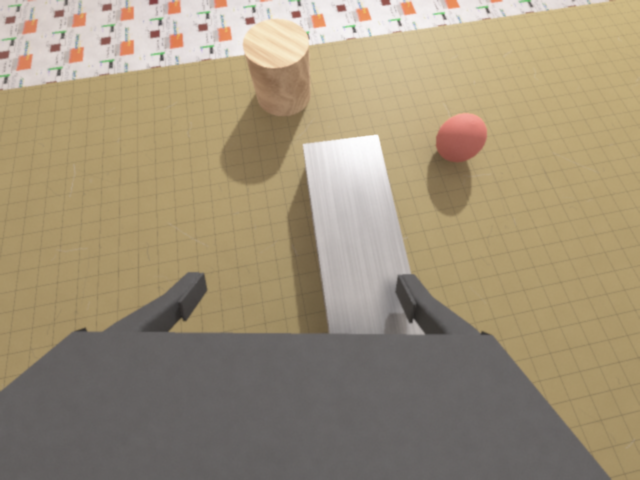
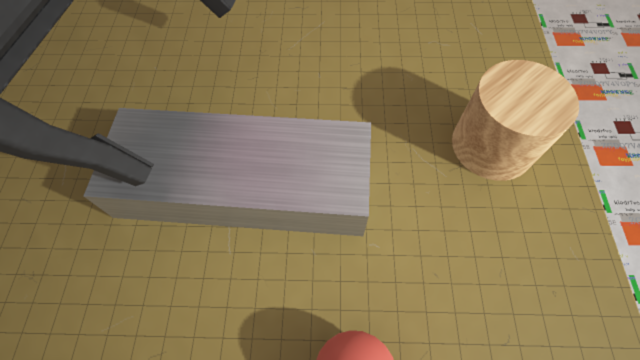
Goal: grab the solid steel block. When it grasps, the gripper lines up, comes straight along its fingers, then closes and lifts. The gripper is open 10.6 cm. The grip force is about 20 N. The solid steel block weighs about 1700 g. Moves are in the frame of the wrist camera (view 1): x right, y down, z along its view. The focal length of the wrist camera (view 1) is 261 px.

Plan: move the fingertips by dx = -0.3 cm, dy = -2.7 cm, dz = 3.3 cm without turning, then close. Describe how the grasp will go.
A finger hits the solid steel block on the way in.

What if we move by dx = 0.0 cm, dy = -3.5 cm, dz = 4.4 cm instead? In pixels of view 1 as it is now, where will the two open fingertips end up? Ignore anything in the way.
[232, 224] and [378, 225]

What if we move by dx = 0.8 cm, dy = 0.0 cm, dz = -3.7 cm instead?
[186, 295] and [440, 297]

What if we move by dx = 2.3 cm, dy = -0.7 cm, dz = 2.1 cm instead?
[255, 265] and [421, 267]

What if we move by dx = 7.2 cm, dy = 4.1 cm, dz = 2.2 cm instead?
[333, 340] and [497, 341]

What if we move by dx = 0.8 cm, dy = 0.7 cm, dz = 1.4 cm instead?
[229, 289] and [402, 291]

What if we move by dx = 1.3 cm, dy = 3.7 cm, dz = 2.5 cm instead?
[243, 331] and [405, 333]
